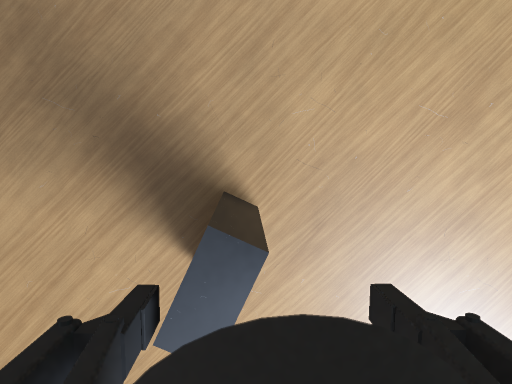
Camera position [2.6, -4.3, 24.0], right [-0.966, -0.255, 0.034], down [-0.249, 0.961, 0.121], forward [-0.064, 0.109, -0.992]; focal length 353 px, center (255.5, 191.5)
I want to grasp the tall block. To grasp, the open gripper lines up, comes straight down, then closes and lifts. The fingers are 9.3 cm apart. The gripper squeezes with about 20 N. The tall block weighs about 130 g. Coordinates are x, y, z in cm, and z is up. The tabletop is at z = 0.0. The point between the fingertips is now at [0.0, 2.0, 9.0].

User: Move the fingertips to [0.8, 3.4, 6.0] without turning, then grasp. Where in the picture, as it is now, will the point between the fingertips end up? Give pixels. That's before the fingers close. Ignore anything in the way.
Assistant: [240, 298]

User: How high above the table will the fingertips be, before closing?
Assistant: 6.0 cm

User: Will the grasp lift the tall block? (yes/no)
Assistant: yes

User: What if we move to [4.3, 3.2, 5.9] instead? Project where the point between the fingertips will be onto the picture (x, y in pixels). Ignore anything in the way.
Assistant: [177, 278]

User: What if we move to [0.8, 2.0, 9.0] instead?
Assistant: [246, 297]

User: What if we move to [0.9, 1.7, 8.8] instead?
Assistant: [246, 290]

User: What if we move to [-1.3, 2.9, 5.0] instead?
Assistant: [278, 291]
